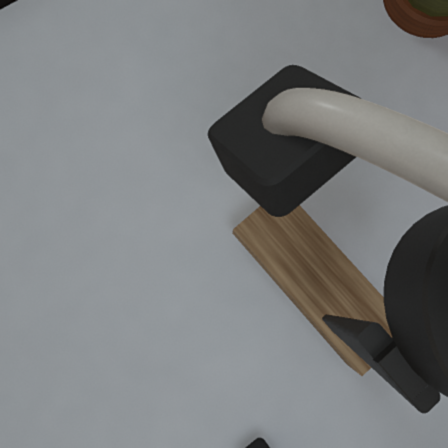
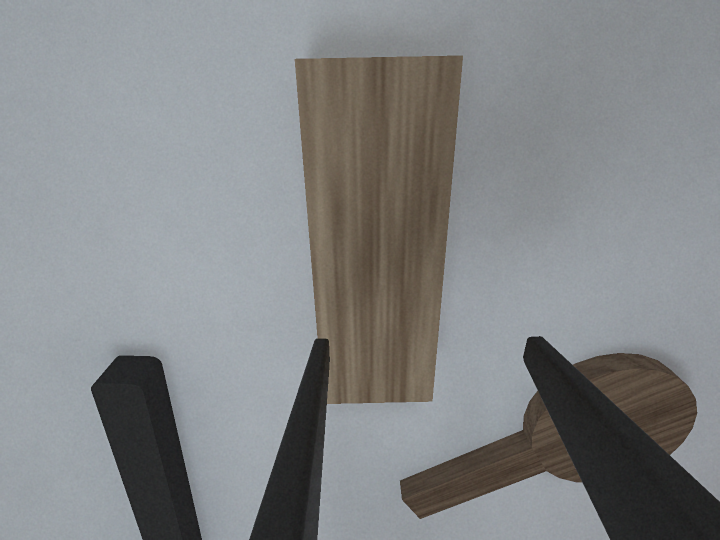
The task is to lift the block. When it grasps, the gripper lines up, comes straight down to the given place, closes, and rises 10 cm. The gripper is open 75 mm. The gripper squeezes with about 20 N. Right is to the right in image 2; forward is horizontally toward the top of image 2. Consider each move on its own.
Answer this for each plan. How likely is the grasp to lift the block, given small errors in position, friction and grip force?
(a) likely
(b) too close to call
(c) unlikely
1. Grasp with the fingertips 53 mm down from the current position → c
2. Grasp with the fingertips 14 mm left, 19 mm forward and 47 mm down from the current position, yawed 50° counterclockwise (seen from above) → c
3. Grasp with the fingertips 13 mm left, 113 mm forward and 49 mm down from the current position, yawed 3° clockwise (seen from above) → c
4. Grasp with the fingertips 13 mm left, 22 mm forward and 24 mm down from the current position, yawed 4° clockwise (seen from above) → c
